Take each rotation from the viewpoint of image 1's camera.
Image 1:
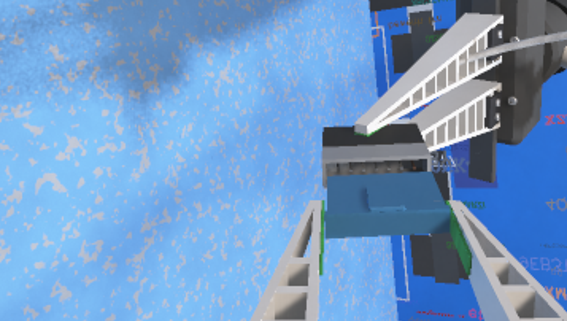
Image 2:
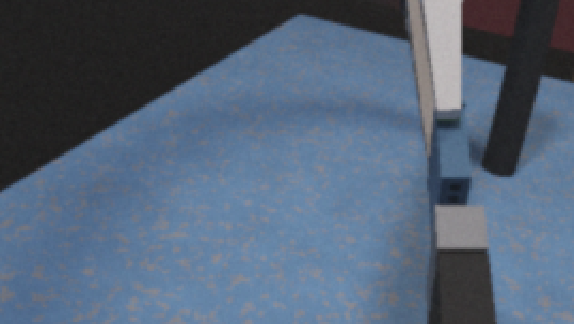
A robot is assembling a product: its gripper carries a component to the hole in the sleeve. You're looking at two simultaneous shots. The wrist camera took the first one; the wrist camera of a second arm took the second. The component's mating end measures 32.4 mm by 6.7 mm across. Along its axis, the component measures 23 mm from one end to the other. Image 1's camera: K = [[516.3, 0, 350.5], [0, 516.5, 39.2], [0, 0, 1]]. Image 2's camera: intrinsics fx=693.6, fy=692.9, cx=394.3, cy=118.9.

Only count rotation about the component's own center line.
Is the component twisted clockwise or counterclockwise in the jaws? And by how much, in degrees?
Counterclockwise, 3.1°
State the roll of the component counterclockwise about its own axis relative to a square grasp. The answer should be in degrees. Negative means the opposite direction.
+3.1
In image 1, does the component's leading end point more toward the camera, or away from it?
Away
